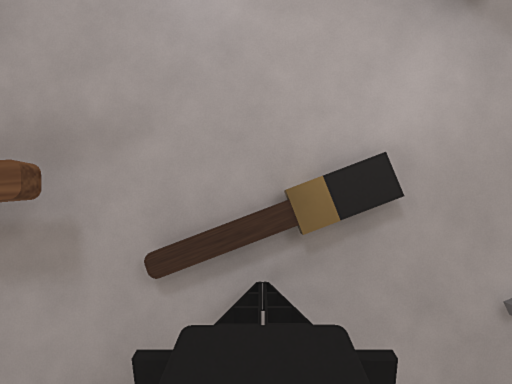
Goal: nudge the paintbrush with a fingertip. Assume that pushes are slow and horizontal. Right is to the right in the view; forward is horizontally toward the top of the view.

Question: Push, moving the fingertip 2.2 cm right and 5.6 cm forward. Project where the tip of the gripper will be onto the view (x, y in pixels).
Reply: (294, 202)

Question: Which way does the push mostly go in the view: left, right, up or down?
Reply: up

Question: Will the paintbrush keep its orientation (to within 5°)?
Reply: Yes
